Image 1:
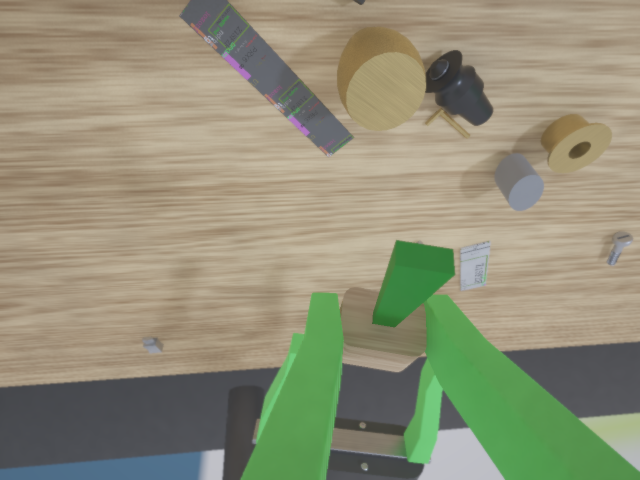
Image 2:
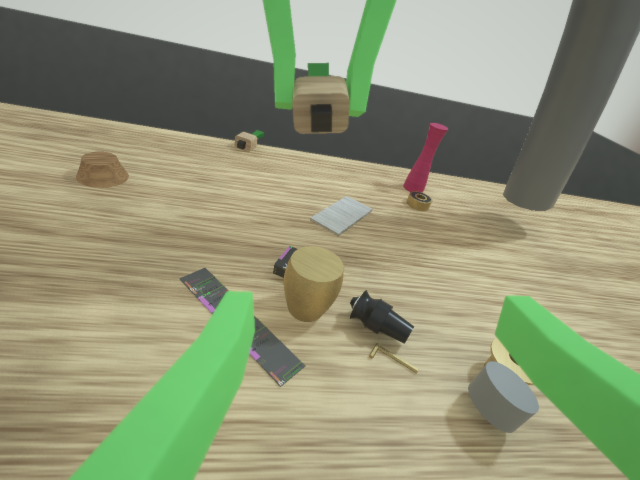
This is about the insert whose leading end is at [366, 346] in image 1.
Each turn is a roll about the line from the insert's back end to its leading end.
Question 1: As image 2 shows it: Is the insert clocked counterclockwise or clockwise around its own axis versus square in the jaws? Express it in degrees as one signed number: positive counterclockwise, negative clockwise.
+8
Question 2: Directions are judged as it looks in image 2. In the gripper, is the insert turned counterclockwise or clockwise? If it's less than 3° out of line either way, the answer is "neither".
counterclockwise
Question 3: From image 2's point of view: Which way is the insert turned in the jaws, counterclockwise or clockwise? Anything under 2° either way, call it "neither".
counterclockwise
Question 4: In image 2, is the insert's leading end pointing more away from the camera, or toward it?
toward
